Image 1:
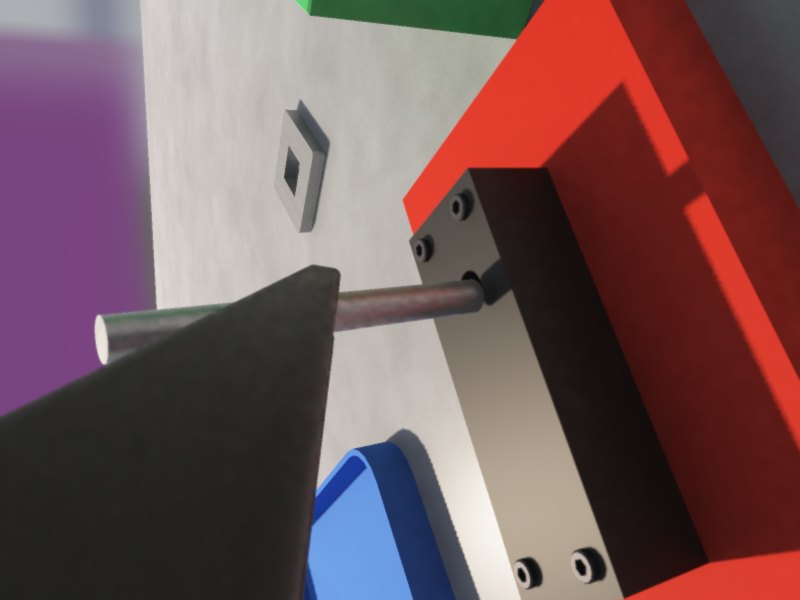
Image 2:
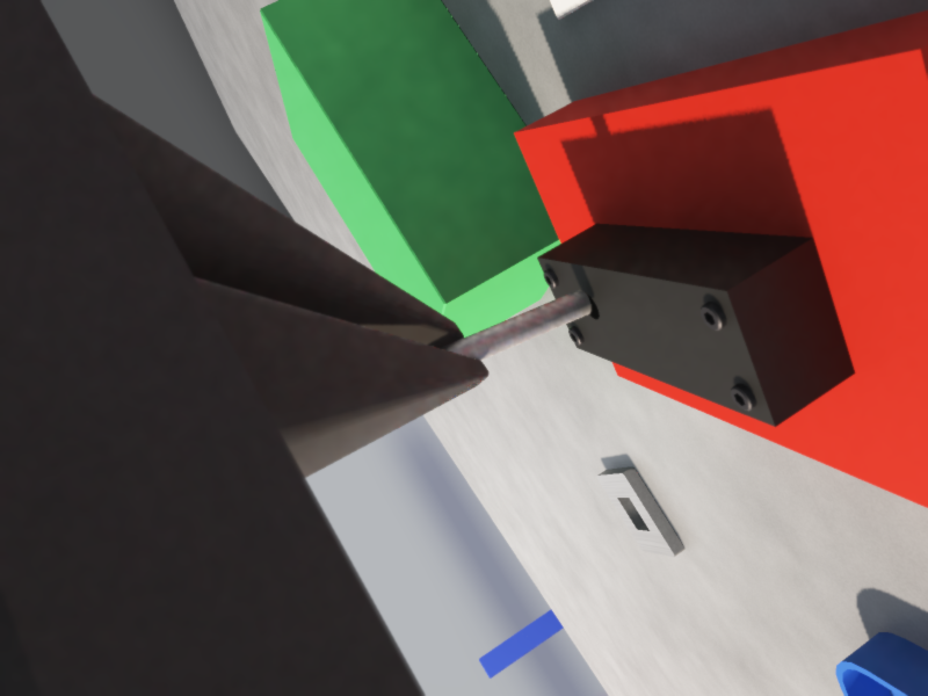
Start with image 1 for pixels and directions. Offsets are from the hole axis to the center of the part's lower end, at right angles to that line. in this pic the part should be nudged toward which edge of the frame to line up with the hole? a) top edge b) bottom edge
a

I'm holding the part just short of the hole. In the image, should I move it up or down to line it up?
up

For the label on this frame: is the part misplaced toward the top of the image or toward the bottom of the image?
Bottom

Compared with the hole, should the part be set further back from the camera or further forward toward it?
Further back

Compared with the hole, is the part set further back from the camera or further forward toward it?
Further forward

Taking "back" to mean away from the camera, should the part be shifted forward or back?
back

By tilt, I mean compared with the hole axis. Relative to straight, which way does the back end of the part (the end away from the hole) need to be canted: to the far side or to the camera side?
Far side
